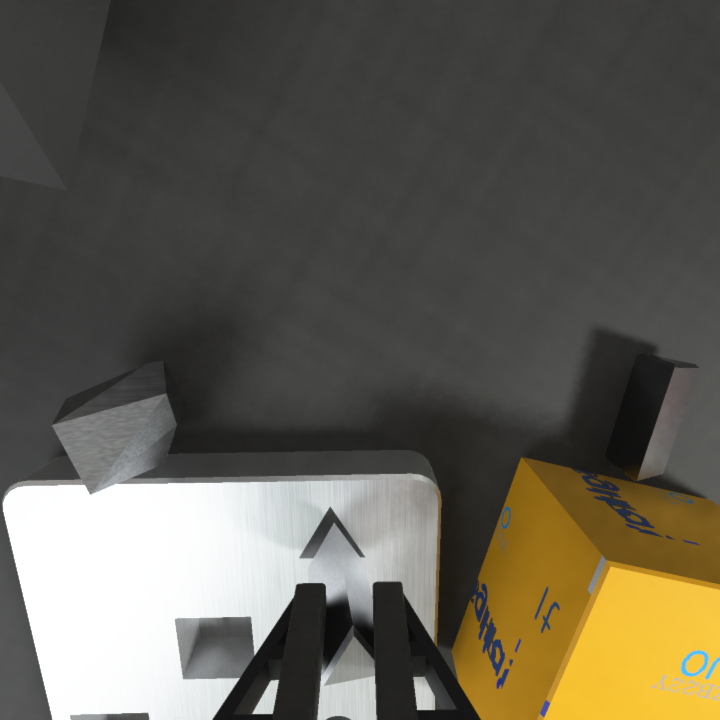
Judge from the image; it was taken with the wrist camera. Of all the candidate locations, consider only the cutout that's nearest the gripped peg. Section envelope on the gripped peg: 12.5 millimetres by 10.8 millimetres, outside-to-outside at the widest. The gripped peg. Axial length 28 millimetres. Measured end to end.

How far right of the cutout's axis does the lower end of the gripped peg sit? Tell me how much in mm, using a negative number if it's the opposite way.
+0.9

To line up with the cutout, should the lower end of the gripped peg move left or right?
Left

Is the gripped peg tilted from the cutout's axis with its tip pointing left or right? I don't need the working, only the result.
Left
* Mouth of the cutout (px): (331, 541)
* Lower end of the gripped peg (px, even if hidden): (334, 549)
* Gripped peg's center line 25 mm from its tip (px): (351, 650)
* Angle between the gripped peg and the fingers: 11°
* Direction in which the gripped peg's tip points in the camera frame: [-0.19, -0.24, 0.95]
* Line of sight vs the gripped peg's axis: 38°
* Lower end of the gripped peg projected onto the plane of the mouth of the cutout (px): (335, 542)
